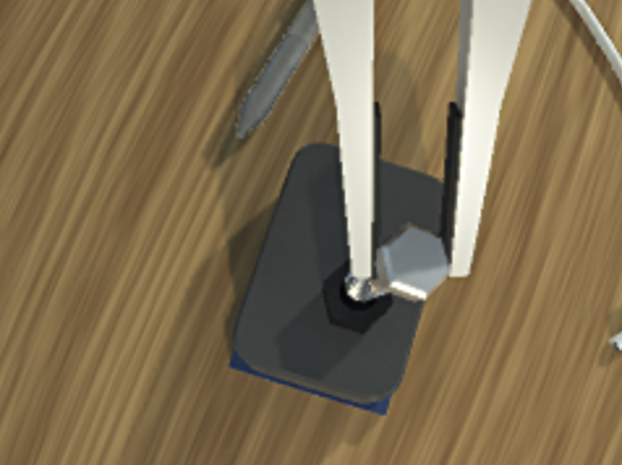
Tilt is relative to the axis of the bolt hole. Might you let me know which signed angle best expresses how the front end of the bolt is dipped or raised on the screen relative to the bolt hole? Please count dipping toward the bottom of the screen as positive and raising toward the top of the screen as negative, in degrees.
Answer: -4.5°
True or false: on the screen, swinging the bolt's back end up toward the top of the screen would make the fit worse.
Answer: False
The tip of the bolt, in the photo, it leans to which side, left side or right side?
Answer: left
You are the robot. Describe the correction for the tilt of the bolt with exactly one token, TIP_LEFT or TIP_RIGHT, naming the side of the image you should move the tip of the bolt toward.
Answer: TIP_RIGHT
